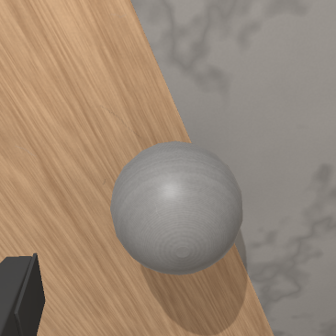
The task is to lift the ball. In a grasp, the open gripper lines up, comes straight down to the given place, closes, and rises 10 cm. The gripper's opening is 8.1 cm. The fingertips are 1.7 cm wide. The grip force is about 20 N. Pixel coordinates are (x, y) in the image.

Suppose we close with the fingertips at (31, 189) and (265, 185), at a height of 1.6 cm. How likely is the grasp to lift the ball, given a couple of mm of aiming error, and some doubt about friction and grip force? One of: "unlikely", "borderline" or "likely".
likely
